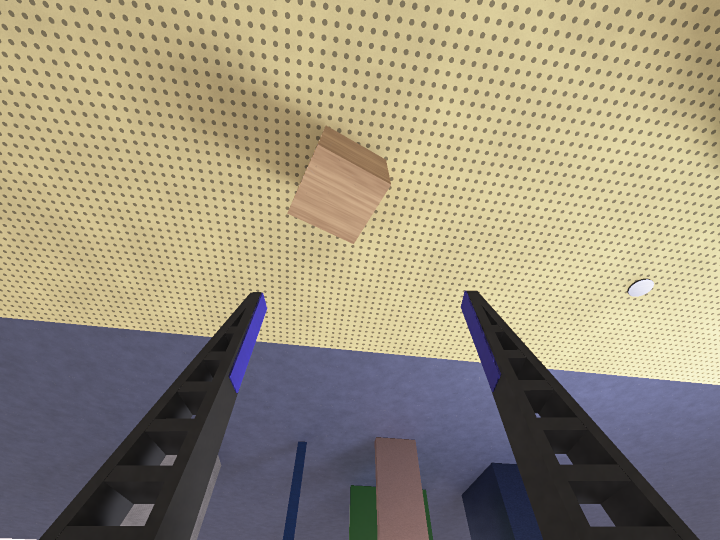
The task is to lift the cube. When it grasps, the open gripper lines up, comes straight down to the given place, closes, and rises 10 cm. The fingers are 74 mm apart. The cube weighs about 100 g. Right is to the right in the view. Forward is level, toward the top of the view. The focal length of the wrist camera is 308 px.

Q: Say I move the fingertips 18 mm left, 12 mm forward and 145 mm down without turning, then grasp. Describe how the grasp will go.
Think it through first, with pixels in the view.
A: Open fingertips: [287, 154] and [388, 152]
Their height above the table: 30 mm
Way in: clear.
The fingers overlap it by 25 mm from their tips.
They meet a corner or a slope.
That's too steep for friction to hold.
Answer: It slips out as the fingers close.

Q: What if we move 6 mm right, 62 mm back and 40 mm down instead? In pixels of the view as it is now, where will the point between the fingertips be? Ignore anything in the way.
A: [373, 330]

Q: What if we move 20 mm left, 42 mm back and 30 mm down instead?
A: [324, 320]
